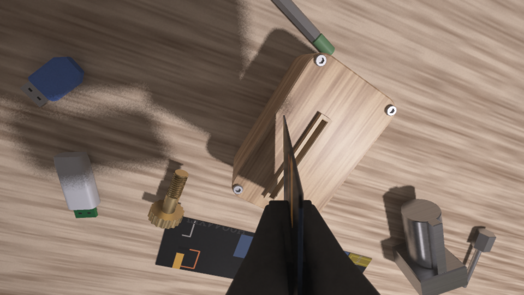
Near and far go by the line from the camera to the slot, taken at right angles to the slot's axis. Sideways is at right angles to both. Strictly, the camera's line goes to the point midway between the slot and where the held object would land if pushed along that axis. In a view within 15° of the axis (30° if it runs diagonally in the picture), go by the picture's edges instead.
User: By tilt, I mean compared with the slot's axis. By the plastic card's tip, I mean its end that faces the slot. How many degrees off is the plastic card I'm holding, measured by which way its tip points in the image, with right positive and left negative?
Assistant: 5°

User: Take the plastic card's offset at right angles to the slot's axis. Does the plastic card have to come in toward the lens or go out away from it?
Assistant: out

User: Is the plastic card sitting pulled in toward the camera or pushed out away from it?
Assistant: Pulled in toward the camera, 5 mm.

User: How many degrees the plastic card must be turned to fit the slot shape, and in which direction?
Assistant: 33° clockwise

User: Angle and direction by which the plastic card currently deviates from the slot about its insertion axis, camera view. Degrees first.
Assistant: 33° counterclockwise

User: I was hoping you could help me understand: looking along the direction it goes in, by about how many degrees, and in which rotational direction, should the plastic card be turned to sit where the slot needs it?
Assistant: 33° clockwise

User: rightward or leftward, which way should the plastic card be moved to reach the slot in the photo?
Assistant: rightward

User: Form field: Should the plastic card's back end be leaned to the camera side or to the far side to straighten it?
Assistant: The back end should be leaned 6° to the far side.

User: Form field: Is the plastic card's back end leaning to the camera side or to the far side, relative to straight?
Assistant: The back end leans 6° to the camera side.
